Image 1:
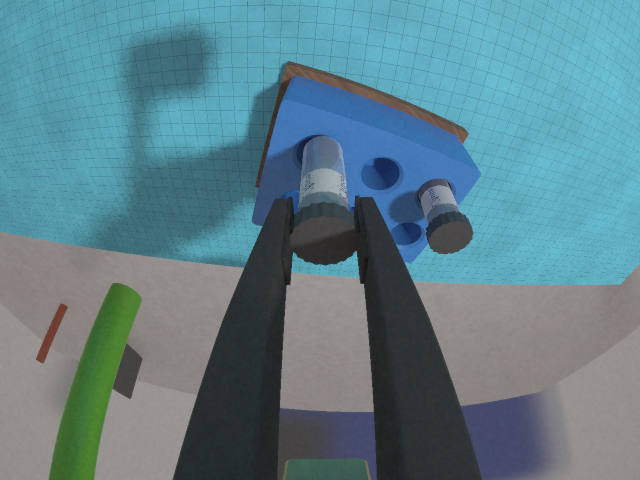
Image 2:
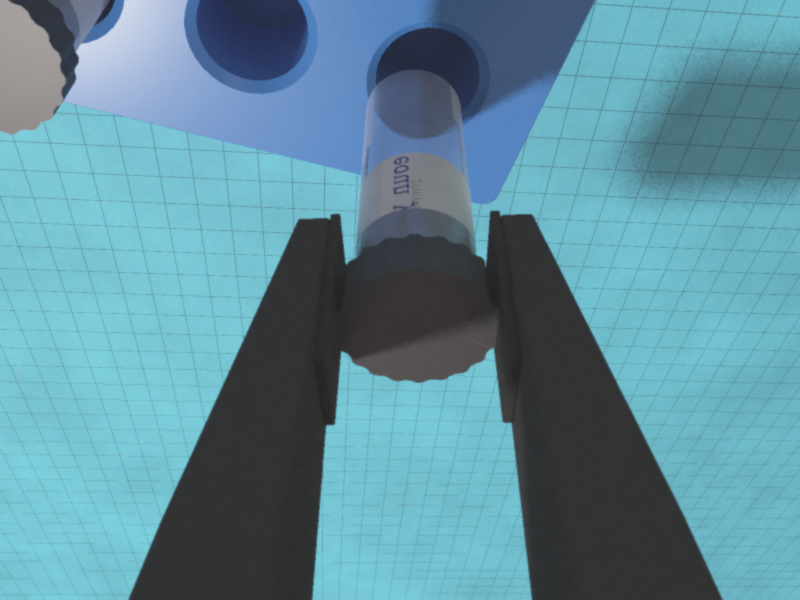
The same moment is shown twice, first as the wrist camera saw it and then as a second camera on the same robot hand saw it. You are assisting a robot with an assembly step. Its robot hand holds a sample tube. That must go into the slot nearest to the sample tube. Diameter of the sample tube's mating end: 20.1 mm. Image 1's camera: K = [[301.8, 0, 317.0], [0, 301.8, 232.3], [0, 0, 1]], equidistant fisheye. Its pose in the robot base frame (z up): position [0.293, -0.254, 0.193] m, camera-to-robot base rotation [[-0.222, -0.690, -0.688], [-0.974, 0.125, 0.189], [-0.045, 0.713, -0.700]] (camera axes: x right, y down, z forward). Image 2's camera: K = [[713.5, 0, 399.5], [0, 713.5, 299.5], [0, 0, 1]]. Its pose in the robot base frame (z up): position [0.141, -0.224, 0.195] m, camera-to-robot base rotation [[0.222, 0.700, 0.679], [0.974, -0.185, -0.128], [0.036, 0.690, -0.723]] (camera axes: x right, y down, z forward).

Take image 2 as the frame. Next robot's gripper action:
Tilt the sample tube's tail end 2° right, pivoting on its tip. Move the sample tube 4 mm right and 4 mm towards the camera. Then slide it straight in.
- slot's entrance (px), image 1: (316, 156)
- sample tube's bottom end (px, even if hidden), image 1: (322, 152)
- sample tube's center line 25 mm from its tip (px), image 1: (323, 179)
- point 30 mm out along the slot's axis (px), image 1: (313, 190)
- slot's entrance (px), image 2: (428, 83)
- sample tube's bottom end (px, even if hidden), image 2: (413, 111)
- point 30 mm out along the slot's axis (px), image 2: (438, 160)
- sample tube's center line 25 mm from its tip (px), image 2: (414, 179)
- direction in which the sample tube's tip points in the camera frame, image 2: [0.00, -0.70, 0.71]
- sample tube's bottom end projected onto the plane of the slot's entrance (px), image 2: (412, 103)
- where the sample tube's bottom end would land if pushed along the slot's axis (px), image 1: (323, 149)
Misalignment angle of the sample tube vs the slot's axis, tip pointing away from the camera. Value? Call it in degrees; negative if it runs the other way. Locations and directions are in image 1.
1
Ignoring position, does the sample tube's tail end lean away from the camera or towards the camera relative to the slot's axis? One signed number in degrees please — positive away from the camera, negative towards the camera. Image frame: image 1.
-1
